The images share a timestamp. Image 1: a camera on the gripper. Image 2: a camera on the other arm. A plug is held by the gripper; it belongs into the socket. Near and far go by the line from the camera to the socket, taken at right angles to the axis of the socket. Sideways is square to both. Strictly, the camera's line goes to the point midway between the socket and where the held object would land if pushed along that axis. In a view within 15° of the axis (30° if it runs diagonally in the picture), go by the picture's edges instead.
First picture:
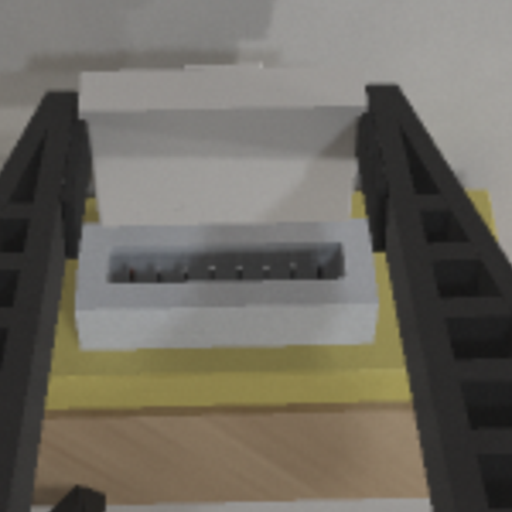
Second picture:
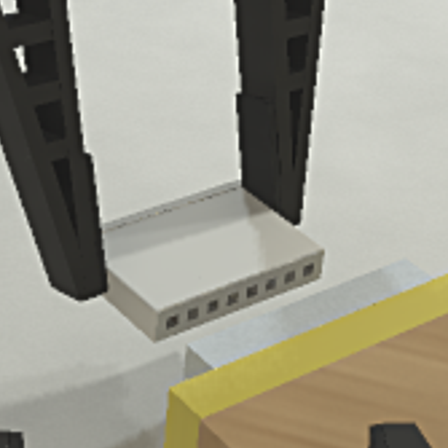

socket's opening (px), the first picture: (225, 262)
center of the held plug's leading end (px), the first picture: (224, 206)
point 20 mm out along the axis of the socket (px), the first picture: (224, 182)
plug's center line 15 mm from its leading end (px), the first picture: (223, 140)
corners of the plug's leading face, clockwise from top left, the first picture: (101, 191), (346, 186), (350, 222), (99, 227)
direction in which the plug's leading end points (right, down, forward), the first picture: [0.00, 0.71, 0.71]
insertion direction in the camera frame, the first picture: [0.00, 0.71, 0.71]
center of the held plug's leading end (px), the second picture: (242, 295)
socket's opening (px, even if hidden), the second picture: (295, 338)
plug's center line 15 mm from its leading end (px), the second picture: (190, 252)
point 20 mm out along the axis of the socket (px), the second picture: (221, 278)
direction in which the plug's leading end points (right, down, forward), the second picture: [0.60, 0.53, -0.59]
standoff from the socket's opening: 0.014 m
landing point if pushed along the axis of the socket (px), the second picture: (295, 338)
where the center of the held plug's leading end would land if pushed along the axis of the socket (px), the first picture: (225, 262)

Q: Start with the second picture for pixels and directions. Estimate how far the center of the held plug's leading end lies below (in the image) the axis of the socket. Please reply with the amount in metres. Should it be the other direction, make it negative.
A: 0.000
